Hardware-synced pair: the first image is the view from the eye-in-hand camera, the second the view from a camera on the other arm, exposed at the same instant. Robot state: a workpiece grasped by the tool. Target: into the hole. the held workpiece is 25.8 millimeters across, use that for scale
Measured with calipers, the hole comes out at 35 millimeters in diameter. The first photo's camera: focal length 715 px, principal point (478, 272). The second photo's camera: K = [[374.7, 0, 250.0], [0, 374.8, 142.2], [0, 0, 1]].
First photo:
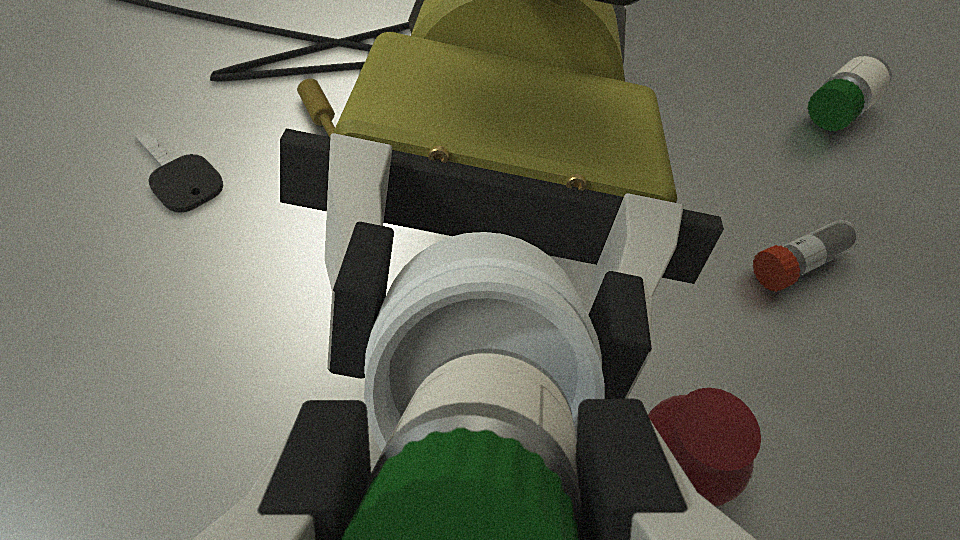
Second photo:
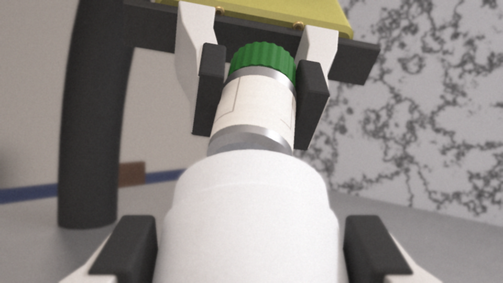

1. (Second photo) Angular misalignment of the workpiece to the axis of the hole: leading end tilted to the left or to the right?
Left
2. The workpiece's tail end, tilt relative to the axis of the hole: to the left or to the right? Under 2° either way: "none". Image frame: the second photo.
Right
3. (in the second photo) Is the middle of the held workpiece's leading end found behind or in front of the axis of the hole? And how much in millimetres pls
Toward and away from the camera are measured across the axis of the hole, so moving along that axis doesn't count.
In front, 1 mm
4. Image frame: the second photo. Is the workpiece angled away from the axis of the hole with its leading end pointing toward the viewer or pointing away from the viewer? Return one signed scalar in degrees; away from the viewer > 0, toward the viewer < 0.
3.7
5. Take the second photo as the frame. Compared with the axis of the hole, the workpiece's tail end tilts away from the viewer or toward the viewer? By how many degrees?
Toward, 3.7°
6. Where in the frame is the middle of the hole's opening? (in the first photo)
(484, 397)
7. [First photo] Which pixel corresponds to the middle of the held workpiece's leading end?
(491, 424)
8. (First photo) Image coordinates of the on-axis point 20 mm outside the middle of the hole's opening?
(486, 455)
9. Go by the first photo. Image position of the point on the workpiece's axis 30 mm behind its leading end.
(470, 520)
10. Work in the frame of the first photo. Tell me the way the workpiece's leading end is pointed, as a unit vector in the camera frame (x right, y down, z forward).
[0.10, -0.17, 0.98]
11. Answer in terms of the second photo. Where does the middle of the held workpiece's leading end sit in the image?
(248, 165)
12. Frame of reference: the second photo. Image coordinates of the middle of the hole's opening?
(250, 199)
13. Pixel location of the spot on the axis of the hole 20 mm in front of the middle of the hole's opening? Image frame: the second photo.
(250, 146)
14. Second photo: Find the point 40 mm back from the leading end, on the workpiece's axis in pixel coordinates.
(262, 76)
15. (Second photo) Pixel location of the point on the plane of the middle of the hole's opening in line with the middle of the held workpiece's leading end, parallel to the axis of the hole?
(247, 197)
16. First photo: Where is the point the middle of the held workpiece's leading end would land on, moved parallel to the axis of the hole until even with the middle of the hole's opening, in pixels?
(489, 393)
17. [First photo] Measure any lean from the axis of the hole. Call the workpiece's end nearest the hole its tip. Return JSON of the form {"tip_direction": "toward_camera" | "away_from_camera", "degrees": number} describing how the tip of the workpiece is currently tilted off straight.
{"tip_direction": "away_from_camera", "degrees": 5.3}
